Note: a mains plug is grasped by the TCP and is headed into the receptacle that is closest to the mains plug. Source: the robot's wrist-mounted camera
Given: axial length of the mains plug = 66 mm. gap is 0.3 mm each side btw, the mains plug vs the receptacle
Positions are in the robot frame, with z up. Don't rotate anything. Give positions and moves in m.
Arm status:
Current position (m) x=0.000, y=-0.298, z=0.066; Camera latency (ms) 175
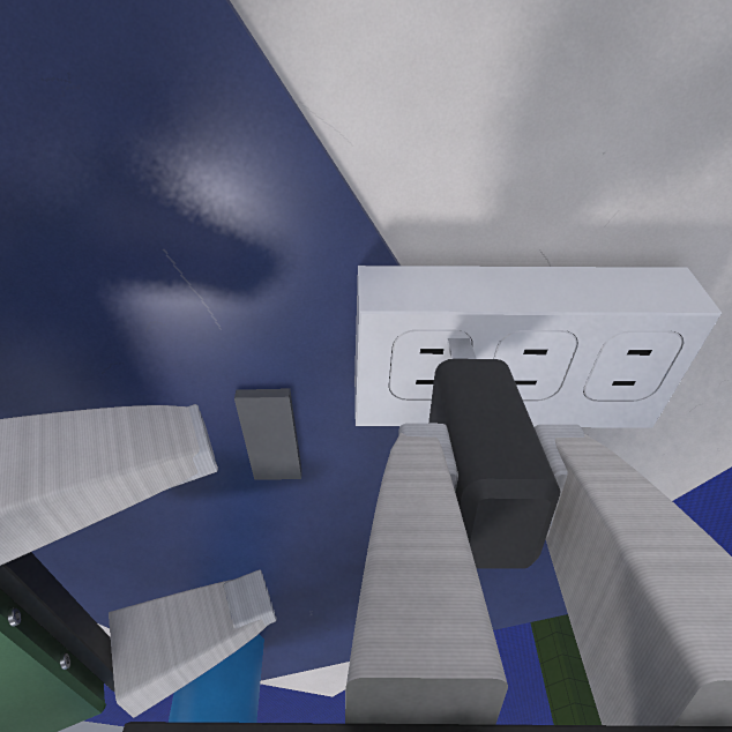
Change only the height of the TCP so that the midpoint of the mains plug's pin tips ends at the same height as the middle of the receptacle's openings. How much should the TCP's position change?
x=0.000, y=0.000, z=-0.001
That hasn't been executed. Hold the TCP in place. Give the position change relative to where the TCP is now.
x=0.000, y=0.000, z=0.000
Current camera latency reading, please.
175 ms
